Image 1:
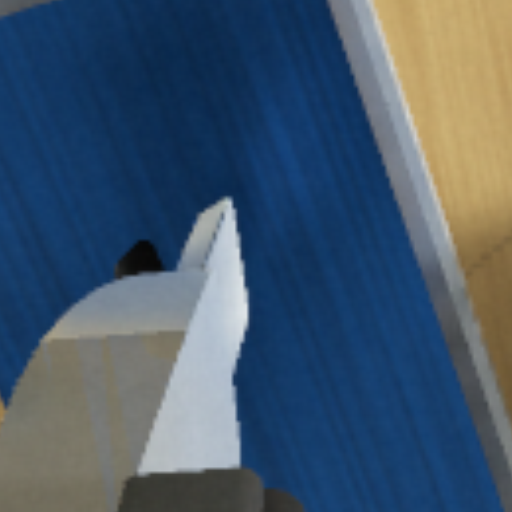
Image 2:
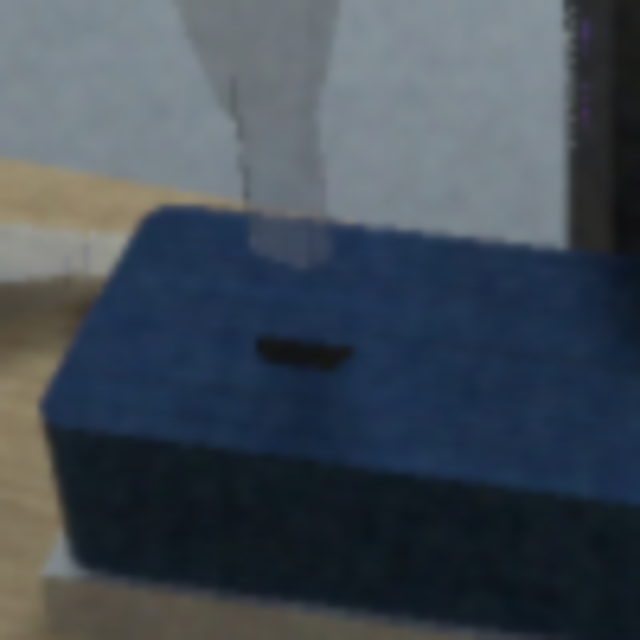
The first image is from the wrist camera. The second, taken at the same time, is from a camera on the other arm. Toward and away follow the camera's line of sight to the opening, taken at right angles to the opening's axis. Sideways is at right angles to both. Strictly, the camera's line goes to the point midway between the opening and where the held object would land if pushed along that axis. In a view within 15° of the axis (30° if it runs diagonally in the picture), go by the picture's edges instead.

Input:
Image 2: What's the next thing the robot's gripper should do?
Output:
Turn the held component 13° anticlockwise, as seen from its rear end. Shift the held component 8.7 mm toward the viewer. Then guide it straight in.
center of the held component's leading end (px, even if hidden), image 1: (222, 258)
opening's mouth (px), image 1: (153, 306)
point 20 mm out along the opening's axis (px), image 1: (117, 390)
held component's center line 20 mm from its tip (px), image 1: (194, 340)
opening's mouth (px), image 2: (302, 354)
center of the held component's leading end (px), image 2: (287, 254)
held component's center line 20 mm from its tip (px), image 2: (268, 97)
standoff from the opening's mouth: 6.2 mm
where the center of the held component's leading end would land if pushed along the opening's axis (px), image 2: (293, 300)
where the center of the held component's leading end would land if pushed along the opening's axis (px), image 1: (230, 236)
